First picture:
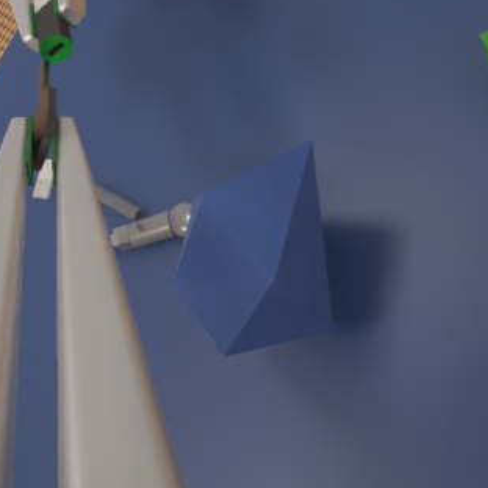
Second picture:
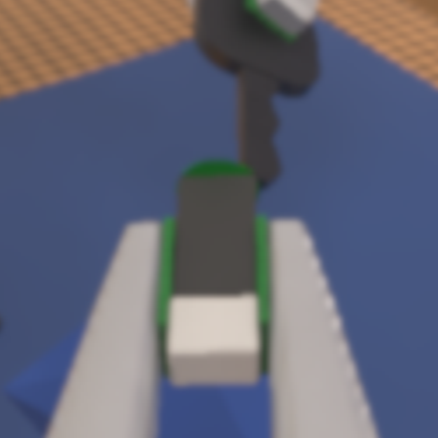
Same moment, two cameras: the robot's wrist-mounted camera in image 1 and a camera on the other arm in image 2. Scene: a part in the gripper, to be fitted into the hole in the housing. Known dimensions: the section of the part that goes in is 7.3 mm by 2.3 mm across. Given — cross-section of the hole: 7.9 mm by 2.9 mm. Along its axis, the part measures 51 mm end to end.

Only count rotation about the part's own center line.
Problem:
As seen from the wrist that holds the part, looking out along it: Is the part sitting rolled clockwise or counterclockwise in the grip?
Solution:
Clockwise
